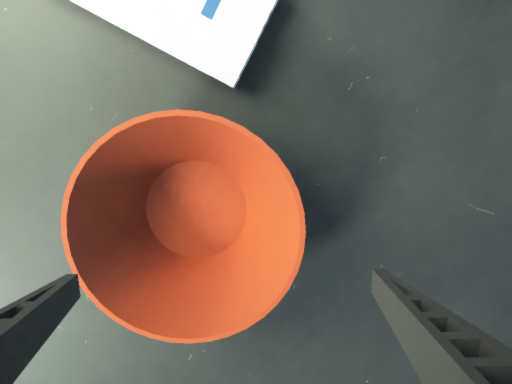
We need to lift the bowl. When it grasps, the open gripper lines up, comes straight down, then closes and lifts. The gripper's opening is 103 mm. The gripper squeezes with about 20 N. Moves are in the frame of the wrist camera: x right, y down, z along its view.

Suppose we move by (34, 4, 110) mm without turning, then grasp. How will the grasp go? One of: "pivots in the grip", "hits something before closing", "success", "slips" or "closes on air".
closes on air
